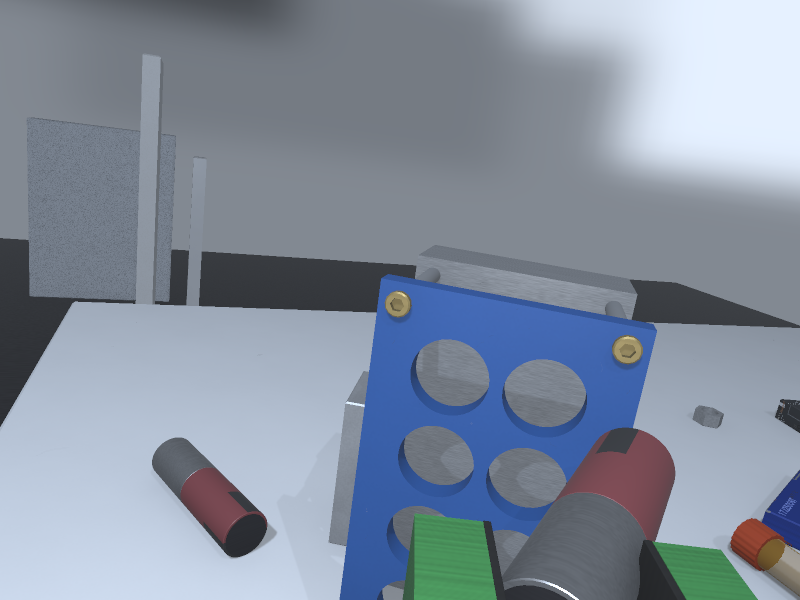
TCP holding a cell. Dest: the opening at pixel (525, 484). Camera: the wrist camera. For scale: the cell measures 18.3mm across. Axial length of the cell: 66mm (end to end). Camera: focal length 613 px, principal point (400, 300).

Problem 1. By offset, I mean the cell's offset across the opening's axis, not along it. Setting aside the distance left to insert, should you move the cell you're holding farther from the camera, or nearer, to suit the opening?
Farther
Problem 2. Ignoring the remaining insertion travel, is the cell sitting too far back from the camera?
No.
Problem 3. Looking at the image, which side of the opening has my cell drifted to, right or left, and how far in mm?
Right, 24.6 mm
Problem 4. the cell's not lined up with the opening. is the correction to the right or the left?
to the left
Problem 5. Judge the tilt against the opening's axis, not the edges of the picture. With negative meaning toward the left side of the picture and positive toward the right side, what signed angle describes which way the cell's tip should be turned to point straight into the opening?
-15°
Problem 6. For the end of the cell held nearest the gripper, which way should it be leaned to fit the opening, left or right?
right
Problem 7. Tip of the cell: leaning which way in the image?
Right
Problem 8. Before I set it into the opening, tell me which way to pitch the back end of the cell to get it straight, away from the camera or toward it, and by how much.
Away from the camera by 4°
